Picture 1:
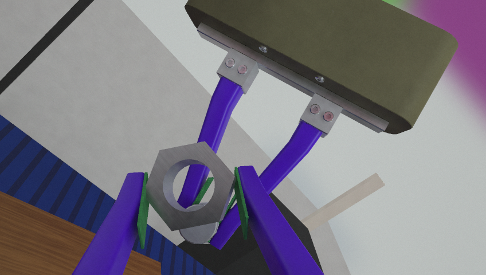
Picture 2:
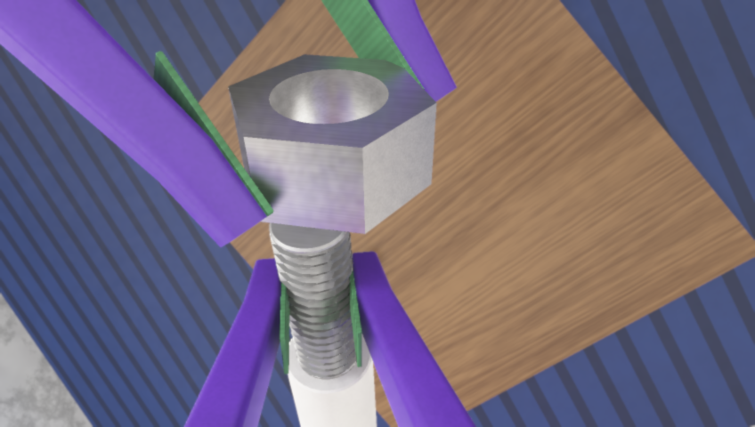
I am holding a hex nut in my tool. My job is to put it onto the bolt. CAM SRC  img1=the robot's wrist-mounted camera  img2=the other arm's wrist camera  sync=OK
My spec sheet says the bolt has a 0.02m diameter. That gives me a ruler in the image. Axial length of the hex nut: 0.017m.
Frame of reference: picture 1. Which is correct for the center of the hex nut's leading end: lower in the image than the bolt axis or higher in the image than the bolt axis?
Higher
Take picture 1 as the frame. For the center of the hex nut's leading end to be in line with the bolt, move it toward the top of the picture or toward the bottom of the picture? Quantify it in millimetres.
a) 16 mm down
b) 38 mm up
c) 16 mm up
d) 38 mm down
a
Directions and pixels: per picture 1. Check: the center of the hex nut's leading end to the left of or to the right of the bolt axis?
Right
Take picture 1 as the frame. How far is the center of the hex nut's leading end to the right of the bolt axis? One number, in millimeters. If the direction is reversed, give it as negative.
1
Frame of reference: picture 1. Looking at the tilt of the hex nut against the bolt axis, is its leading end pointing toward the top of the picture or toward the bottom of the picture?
Up
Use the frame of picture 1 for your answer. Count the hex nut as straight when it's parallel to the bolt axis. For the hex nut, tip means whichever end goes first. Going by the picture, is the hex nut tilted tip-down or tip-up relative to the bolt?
tip-up
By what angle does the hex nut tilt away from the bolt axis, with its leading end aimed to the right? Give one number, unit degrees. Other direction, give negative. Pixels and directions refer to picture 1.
3.0
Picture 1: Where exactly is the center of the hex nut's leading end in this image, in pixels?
(195, 187)
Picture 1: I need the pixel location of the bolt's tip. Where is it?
(197, 224)
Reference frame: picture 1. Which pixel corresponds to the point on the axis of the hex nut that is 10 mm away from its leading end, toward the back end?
(191, 186)
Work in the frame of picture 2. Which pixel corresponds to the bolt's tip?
(308, 221)
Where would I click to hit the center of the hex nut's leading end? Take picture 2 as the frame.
(334, 175)
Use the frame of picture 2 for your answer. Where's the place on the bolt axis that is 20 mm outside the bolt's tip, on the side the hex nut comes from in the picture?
(298, 154)
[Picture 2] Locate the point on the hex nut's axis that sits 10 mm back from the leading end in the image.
(331, 129)
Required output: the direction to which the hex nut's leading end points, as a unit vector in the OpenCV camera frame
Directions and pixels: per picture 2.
[0.01, 0.78, 0.63]
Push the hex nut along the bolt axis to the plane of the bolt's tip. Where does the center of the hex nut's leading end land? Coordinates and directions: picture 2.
(343, 262)
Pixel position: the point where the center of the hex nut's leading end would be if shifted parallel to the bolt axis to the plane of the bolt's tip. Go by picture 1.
(201, 191)
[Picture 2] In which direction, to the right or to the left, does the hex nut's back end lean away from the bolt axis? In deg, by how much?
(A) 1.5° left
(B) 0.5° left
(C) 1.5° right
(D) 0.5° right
C
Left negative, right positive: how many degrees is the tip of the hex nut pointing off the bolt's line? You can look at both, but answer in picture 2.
-1.5°
